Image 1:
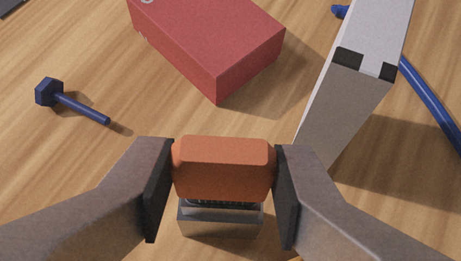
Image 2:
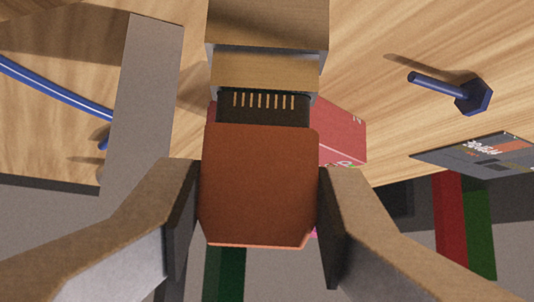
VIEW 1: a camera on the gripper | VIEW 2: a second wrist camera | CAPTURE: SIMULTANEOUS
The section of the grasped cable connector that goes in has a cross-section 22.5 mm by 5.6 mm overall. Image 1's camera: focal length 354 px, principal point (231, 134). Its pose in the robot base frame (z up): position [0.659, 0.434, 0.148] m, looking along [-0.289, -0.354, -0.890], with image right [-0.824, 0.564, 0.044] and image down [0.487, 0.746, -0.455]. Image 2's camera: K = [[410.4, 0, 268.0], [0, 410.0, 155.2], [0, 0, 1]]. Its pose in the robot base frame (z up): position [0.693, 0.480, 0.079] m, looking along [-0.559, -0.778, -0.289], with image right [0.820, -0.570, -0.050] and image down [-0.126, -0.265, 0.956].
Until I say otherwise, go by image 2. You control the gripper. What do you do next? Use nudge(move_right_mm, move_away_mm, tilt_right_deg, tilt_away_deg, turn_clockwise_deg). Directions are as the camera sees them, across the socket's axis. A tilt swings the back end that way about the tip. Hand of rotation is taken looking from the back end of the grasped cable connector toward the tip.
nudge(0.0, 0.0, 0, 0, 0)
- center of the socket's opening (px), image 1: (221, 195)
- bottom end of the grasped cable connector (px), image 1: (221, 195)
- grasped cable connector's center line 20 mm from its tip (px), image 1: (222, 173)
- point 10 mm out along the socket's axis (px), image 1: (222, 185)
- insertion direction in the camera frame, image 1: [-0.04, 0.45, 0.89]
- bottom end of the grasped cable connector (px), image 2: (263, 97)
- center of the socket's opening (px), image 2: (263, 96)
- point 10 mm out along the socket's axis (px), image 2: (261, 135)
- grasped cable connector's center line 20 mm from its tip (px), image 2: (259, 177)
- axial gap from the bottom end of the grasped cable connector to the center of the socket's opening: 0.2 mm
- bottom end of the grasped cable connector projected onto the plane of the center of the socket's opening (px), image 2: (263, 96)
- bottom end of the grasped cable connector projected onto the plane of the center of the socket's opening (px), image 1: (221, 195)
